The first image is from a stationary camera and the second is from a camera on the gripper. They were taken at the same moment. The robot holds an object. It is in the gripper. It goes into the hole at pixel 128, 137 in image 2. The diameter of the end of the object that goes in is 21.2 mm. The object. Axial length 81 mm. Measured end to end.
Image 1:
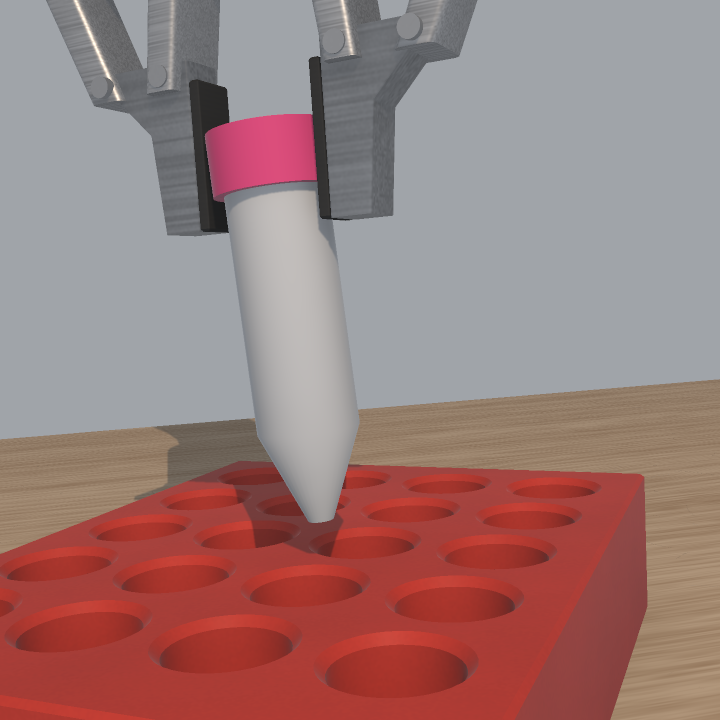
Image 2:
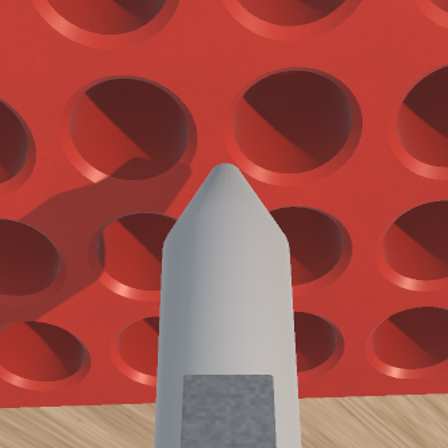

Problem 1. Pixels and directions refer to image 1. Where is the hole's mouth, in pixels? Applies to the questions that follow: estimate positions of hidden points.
[364, 542]
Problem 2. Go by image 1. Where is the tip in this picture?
[321, 519]
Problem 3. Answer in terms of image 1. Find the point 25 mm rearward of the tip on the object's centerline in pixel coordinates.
[304, 400]
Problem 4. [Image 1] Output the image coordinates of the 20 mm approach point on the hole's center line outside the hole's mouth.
[360, 454]
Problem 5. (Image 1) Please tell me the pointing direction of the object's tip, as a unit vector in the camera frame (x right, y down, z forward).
[0.13, 0.99, 0.05]
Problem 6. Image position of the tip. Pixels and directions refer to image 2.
[225, 174]
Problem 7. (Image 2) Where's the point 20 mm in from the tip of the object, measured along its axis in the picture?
[226, 258]
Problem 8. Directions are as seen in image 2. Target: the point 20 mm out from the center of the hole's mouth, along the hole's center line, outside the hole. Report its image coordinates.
[121, 208]
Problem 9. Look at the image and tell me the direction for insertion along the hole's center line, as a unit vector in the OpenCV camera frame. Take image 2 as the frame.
[0.00, -0.79, 0.61]
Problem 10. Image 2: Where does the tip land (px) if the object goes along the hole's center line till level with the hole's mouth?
[225, 142]
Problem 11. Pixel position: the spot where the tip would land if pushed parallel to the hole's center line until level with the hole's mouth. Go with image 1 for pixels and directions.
[323, 564]
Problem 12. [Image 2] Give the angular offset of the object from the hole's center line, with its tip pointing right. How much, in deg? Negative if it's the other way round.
-1
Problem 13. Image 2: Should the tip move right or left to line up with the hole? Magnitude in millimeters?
17.8 mm left
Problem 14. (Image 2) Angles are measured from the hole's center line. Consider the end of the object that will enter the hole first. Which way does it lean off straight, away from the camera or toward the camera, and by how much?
Toward the camera, 5°
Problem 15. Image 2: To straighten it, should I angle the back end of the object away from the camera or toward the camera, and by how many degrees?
Toward the camera, 5 degrees
